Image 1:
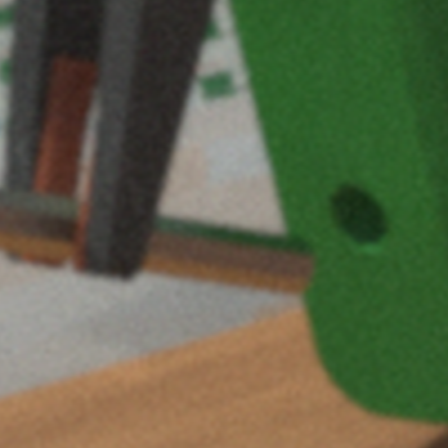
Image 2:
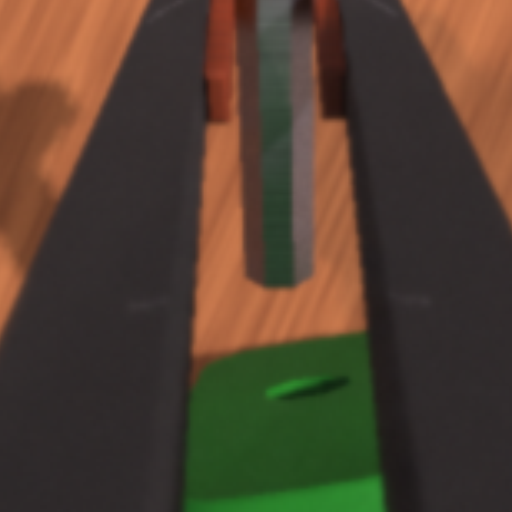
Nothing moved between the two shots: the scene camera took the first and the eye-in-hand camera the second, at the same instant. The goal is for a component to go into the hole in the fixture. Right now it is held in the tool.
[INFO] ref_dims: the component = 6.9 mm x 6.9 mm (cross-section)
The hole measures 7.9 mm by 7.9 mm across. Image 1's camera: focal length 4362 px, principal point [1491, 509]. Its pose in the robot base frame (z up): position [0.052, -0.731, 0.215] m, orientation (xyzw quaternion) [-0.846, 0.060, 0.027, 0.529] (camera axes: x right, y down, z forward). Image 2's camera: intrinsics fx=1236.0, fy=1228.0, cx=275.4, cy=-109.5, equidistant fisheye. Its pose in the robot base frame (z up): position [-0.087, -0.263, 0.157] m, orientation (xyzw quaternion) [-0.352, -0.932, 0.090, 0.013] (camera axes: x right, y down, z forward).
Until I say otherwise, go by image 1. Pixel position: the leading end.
[294, 266]

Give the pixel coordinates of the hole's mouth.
[358, 217]

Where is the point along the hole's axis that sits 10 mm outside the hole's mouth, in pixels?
[302, 250]

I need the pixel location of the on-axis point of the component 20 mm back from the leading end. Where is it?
[152, 243]

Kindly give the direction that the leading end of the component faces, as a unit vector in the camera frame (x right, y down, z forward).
[0.58, 0.08, 0.81]

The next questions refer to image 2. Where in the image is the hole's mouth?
[307, 387]

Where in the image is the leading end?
[278, 268]

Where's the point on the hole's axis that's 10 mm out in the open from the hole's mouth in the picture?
[290, 292]

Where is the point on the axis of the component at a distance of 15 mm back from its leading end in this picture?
[276, 142]

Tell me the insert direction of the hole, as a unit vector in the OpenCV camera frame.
[0.17, 0.97, -0.18]

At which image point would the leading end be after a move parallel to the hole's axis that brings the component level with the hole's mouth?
[300, 386]

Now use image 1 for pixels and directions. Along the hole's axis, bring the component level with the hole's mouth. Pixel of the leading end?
[365, 224]

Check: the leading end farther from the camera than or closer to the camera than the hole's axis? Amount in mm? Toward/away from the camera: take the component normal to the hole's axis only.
0.3 mm closer

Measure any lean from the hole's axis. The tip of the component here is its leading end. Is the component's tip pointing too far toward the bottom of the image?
Yes

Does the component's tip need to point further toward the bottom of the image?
No

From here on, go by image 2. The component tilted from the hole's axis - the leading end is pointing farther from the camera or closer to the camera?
Farther

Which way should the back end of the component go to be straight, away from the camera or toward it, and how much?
Away from the camera, 30 degrees.
